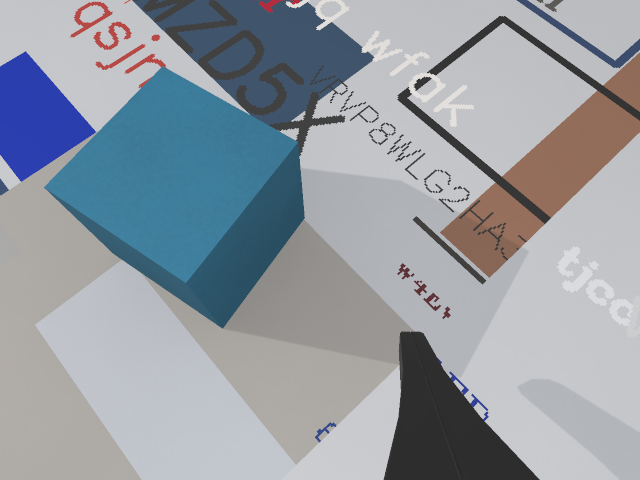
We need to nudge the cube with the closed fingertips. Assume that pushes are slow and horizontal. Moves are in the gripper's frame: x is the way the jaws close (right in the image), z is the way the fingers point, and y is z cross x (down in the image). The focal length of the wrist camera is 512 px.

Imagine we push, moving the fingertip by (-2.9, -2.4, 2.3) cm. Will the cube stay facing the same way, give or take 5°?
No.

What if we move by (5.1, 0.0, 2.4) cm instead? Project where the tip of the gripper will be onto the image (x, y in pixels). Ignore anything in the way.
(613, 289)

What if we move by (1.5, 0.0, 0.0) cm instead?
(488, 339)

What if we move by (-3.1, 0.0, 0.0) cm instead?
(249, 336)
